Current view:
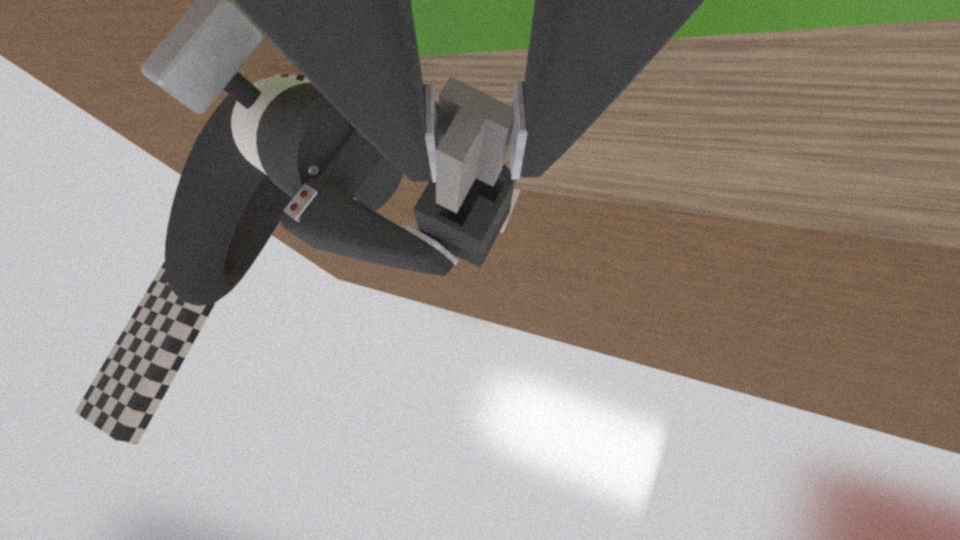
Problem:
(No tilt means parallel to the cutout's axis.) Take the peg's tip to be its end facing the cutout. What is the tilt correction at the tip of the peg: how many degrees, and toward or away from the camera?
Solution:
3° toward the camera

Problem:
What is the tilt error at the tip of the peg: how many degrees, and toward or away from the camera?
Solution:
3° away from the camera

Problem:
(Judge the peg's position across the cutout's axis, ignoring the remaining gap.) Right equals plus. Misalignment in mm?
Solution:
-1.1 mm

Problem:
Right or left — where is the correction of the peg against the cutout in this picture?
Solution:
Right

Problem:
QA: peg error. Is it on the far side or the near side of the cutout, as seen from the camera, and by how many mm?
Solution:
Near side, 6.8 mm

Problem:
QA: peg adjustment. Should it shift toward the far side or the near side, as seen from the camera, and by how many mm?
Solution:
Far side, 6.8 mm

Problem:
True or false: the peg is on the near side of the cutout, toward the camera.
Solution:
True

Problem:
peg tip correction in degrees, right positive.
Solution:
4

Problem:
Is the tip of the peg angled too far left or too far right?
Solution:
Too far left

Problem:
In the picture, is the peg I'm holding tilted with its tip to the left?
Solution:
Yes
